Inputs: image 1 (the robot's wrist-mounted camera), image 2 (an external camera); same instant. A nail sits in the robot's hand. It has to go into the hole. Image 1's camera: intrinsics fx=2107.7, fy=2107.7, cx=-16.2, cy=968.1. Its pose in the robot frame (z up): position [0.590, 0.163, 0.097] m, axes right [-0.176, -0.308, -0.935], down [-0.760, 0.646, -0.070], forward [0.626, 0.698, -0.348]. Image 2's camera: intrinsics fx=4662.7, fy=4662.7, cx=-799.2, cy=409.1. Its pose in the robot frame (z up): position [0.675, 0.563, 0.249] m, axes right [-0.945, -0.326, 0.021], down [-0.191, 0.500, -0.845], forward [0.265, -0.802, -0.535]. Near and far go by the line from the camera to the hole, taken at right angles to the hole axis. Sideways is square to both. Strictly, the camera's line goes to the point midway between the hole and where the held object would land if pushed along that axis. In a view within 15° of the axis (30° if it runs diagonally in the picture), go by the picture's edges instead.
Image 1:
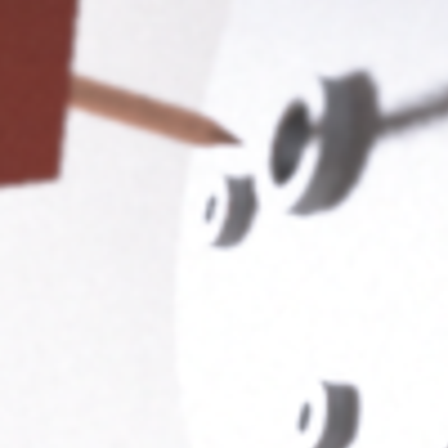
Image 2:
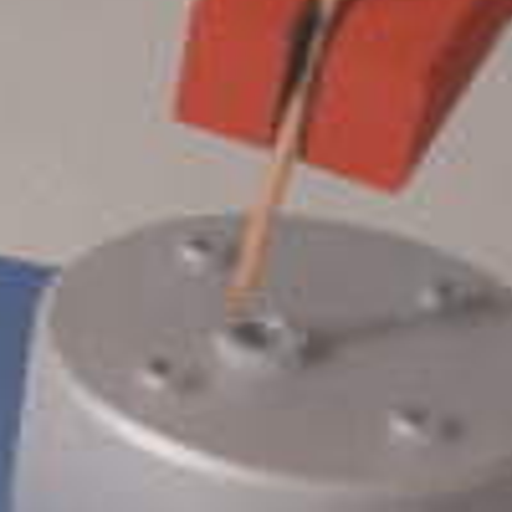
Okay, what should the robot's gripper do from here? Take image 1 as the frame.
Tilt the nail's back end 3.4° toward the bottom of the picture and 8.7° to the far side, pivoting on its tip. Shift the nail 3.0 mm to the near side. Then push it straight in.
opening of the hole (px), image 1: (289, 142)
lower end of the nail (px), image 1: (246, 144)
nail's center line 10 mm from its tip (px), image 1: (98, 98)
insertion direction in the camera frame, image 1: [0.93, 0.07, 0.35]
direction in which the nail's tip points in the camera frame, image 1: [0.87, 0.06, 0.49]
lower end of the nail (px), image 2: (231, 324)
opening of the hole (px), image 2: (262, 331)
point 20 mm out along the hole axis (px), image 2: (296, 126)
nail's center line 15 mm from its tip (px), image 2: (279, 167)
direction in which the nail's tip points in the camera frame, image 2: [-0.17, 0.87, 0.46]
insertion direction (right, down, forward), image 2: [-0.02, 0.84, 0.53]
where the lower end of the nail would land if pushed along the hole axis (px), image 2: (229, 336)
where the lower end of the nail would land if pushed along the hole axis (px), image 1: (264, 149)

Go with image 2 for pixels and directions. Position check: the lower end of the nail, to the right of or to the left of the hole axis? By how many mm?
2.6 mm left

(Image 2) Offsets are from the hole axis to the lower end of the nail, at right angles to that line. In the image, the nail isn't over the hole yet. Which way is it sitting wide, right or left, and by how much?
Left, 2.6 mm
